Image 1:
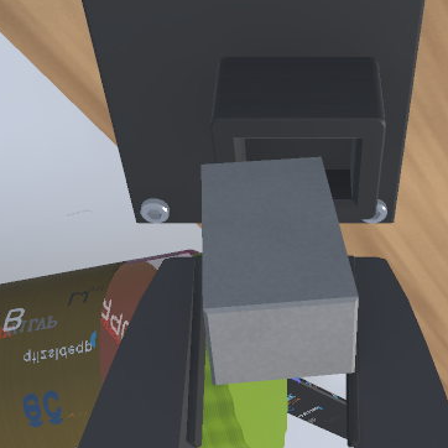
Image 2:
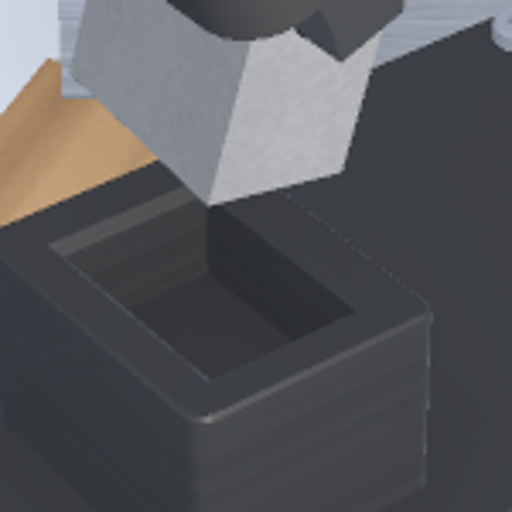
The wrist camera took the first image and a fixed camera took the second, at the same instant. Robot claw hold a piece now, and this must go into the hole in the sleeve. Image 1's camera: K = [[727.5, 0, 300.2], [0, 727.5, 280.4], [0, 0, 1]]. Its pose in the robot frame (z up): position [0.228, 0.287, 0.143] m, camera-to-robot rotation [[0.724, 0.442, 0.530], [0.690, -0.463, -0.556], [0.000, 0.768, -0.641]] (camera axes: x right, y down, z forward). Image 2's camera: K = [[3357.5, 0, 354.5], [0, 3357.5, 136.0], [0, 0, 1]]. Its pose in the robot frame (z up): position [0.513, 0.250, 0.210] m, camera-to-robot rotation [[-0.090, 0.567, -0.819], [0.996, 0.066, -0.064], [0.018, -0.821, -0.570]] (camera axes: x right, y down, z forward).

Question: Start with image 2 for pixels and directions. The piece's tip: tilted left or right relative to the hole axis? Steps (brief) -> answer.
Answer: Tip at [203, 127]
10 mm back along its center line: [229, 27]
If it were straight, that would be at [202, 27]
The difference has a component of 26.7 px right
At about 12.18 px/mm, that's 26.7 / 12.18 = 2.2 mm
Its tail end leans asin(2.2 / 10) = 13° that way, so its tip points left
=> Left

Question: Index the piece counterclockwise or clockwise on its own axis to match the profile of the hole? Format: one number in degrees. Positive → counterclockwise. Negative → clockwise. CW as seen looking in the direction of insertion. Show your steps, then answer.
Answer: Across its tip, its midline runs from [140, 141] to [264, 113]
Matched to the hole, that would run from [140, 141] to [264, 113]
So it's rolled about 0°
=> 0

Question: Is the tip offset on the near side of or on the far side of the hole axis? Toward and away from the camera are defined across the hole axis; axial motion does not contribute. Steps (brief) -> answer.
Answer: Image 2: tip at [203, 127], hole at [208, 273]
Image 1: tip at [263, 194], hole at [298, 173]
Let g be the gap along the axis, d the offset away from image 2's camera, and s the offset to the right in image 2
s ≈ -0.3 mm
In image 2 it looks 12.3 mm out along the axis: 0.8 g + 0.6 d = 12.3
In image 1 it looks 3.6 mm out along the axis: 0.67 g - 0.44 d - 0.6 s = 3.6
Solving: g = 9.9 mm, d = 7.3 mm
=> Far side
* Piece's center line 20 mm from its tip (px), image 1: [272, 265]
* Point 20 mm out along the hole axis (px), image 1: [298, 253]
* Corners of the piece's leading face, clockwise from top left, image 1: [204, 165], [317, 158], [317, 222], [211, 229]
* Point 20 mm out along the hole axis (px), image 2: [206, 75]
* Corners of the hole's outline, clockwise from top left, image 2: [63, 246], [206, 184], [356, 301], [210, 370]
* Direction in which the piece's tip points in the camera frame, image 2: [-0.24, 0.82, 0.53]
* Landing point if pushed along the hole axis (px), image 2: [204, 222]
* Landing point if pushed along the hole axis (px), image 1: [265, 157]

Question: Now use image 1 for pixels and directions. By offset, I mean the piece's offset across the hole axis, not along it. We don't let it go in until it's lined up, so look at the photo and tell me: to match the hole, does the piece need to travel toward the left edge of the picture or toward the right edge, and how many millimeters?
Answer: Toward the right edge, 6.2 mm

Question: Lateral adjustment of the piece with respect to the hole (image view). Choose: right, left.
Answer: Right
